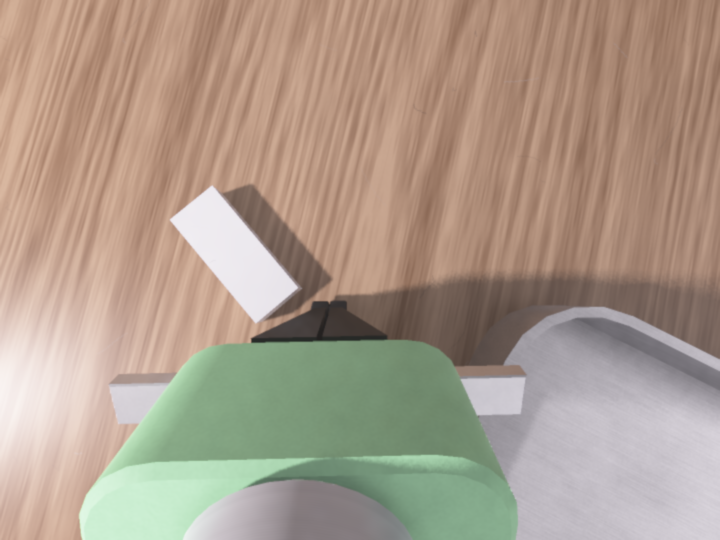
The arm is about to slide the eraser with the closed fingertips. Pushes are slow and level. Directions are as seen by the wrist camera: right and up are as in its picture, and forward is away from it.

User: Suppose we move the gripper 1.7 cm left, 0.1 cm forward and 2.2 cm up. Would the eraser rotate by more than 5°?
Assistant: Yes
